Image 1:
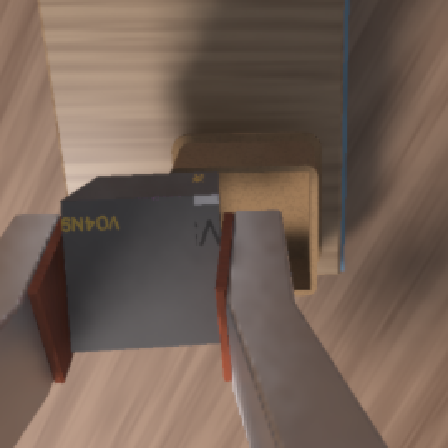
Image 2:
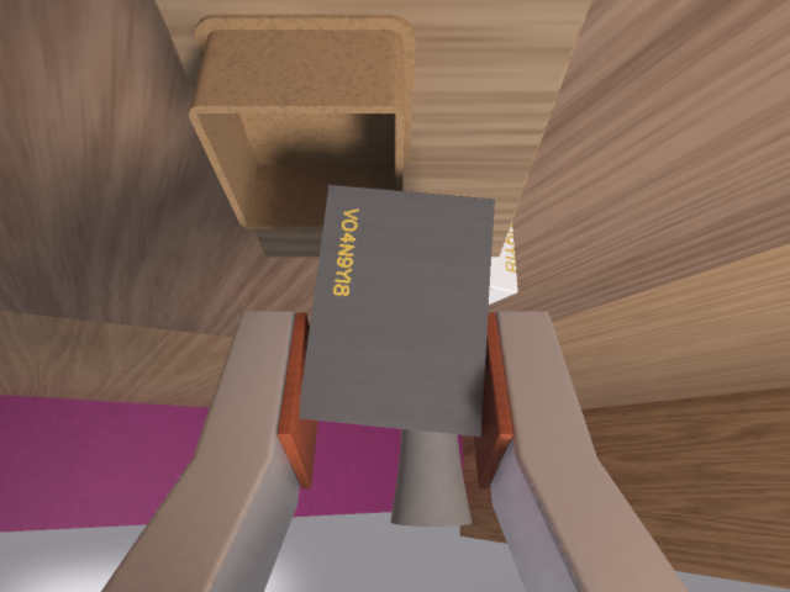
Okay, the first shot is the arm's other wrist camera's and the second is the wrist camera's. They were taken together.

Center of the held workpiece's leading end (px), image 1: (161, 232)
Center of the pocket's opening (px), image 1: (245, 234)
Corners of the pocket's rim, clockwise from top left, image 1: (174, 173), (311, 171), (311, 290), (184, 292)
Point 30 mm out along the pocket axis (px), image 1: (237, 302)
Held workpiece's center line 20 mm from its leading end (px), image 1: (153, 252)
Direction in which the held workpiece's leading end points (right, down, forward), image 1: [-0.09, -0.13, 0.99]
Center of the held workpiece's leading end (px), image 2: (410, 221)
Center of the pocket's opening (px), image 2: (310, 178)
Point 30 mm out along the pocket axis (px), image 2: (296, 331)
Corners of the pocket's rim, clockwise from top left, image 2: (196, 113), (395, 113), (395, 226), (248, 226)
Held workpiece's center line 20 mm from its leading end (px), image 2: (399, 328)
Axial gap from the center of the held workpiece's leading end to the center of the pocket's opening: 6.6 mm
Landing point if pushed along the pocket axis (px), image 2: (409, 192)
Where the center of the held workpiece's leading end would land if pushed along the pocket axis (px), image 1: (166, 219)
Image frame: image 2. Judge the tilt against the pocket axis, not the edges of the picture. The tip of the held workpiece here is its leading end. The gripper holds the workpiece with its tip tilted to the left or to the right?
The tip is tilted to the right.
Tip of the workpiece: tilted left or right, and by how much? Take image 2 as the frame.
Right by 4.4°
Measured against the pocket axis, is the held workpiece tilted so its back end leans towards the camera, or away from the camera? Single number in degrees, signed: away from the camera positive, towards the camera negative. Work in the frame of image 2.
14.8
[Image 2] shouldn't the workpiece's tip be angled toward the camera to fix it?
no
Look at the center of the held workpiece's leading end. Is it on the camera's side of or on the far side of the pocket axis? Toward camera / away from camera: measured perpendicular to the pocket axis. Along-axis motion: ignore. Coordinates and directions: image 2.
Far side
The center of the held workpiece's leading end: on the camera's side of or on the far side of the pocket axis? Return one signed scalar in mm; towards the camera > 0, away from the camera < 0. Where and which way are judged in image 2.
-2.5
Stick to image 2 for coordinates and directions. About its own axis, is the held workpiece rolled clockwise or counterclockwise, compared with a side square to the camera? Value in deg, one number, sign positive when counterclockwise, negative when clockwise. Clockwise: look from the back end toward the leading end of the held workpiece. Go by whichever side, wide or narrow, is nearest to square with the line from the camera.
1.0
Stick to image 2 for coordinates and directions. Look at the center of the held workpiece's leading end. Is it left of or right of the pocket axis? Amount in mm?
18.4 mm right
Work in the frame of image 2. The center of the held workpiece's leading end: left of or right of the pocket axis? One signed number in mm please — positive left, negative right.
-18.4
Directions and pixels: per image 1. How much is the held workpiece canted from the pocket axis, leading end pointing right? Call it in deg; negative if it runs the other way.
-1.6
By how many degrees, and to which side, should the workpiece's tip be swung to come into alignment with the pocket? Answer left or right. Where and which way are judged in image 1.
1.6 degrees, right
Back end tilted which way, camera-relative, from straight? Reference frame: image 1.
Toward the camera.
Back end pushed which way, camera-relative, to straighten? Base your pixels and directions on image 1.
Away from the camera.
